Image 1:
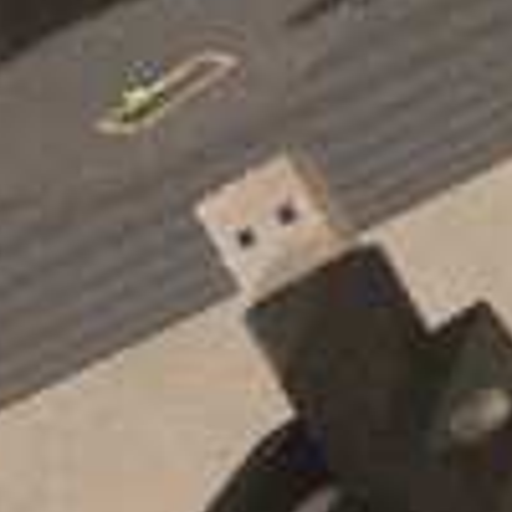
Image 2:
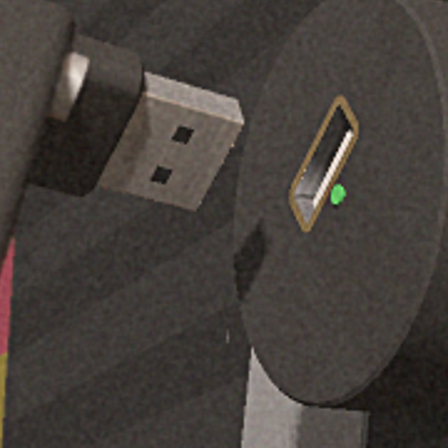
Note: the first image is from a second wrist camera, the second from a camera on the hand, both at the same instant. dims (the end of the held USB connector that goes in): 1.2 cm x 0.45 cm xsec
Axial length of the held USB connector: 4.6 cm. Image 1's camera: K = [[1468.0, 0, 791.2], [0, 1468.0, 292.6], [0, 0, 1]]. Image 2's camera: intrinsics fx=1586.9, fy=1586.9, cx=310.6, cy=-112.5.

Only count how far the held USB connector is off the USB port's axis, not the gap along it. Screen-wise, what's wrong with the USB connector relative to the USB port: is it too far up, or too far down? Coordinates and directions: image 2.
It's too far down on the screen.
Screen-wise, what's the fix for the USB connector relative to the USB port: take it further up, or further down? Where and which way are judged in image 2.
Take it further up on the screen.
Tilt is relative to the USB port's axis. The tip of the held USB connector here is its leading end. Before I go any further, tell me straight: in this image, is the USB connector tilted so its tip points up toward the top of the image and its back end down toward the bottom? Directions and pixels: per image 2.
No
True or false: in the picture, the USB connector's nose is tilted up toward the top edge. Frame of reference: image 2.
False
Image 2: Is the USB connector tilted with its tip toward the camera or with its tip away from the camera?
It's tilted 3° with its tip toward the camera.
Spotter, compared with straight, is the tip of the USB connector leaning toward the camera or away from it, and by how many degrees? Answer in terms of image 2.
Toward the camera, 3°
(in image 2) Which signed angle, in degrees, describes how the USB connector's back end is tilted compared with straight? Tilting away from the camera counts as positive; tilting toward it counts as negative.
+3°
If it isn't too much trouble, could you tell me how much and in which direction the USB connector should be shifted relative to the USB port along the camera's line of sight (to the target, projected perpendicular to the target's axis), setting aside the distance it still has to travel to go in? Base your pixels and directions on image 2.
3 mm toward the camera
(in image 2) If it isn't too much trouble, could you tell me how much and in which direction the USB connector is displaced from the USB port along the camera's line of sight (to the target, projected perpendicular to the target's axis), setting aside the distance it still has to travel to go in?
3 mm away from the camera
